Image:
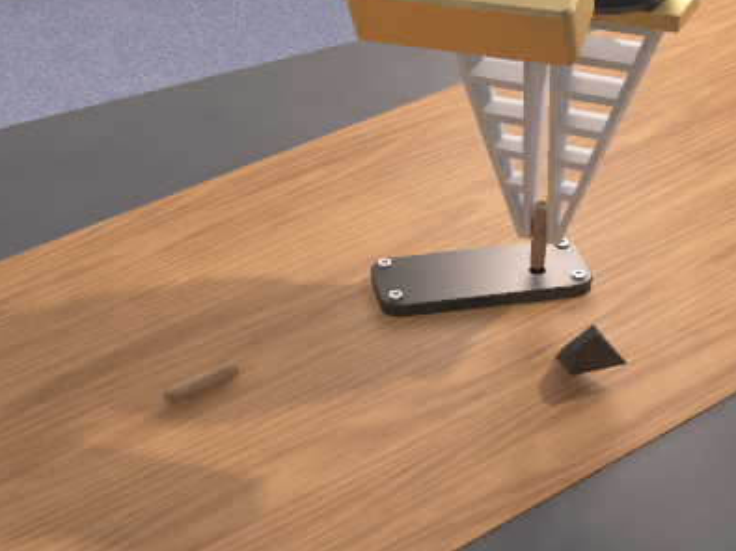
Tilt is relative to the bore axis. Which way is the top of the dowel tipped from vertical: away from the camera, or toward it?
toward
